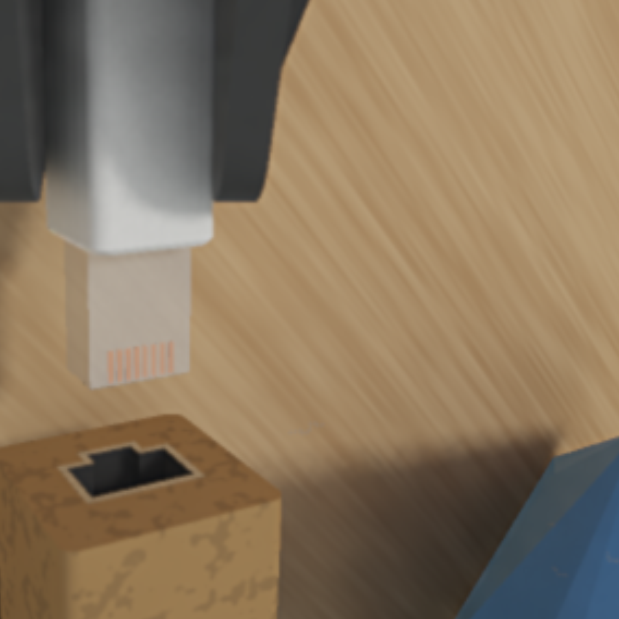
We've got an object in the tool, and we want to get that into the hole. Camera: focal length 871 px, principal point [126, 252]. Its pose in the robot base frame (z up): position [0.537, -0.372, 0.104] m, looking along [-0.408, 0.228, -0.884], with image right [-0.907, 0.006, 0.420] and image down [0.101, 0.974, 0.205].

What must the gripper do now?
It's lined up and straight, so guide it straight in.
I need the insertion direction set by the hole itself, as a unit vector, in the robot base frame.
[0.00, 1.00, 0.00]
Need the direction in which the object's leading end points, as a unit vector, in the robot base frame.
[0.00, 1.00, 0.00]
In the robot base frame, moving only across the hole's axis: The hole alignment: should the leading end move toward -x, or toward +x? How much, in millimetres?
-x, 0.2 mm
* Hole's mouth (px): [130, 471]
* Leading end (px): [127, 372]
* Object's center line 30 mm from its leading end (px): [126, 91]
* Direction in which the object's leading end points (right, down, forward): [0.01, 0.97, 0.23]
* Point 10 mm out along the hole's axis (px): [129, 387]
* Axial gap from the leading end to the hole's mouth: 11.9 mm
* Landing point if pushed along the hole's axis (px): [128, 472]
